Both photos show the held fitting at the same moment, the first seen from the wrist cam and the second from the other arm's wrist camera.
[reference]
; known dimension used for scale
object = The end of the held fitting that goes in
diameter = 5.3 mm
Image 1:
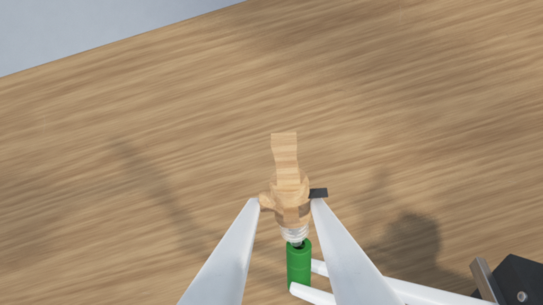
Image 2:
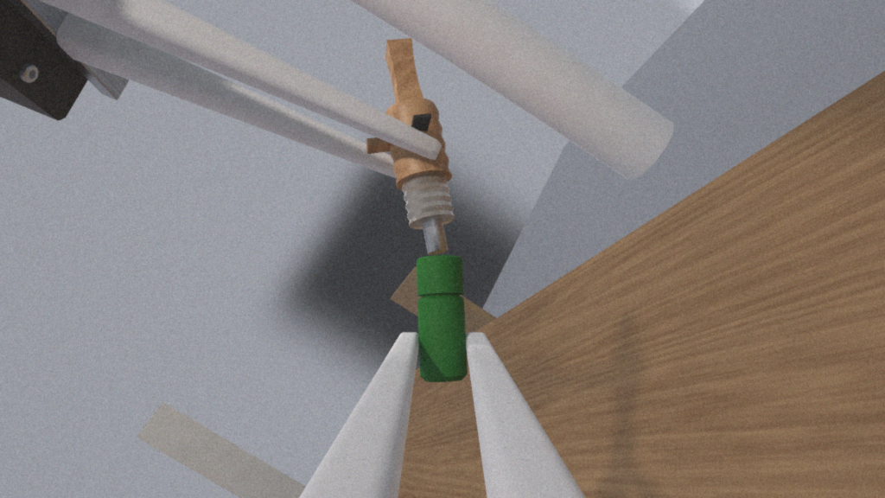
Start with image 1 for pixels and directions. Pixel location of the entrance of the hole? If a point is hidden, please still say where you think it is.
(298, 244)
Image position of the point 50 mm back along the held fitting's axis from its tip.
(285, 157)
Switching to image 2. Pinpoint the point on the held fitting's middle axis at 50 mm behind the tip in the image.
(403, 75)
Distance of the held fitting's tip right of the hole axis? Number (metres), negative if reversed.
-0.0002
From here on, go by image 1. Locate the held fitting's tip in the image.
(296, 241)
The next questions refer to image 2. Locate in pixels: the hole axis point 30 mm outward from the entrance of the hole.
(434, 144)
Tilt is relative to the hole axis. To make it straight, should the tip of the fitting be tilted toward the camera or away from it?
The tip should be tilted 3° away from the camera.
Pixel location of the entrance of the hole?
(439, 258)
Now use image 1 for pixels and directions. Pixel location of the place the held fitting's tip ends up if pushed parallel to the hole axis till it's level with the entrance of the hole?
(296, 244)
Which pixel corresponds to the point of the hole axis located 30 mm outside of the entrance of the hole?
(298, 191)
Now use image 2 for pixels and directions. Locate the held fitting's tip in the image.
(438, 252)
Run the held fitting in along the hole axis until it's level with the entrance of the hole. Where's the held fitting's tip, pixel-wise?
(438, 259)
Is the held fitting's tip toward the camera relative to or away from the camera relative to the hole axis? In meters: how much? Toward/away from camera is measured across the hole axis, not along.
Away, 0.0012 m
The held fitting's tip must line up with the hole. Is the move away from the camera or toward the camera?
Toward
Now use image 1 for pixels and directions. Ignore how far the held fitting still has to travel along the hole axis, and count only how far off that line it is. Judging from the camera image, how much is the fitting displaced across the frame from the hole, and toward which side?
1.2 mm toward the left
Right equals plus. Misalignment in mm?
-1.2 mm
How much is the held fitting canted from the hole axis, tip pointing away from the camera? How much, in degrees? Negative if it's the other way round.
8
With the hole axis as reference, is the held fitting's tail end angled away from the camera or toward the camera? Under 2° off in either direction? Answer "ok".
Toward
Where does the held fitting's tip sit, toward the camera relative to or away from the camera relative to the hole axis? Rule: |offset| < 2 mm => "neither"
neither
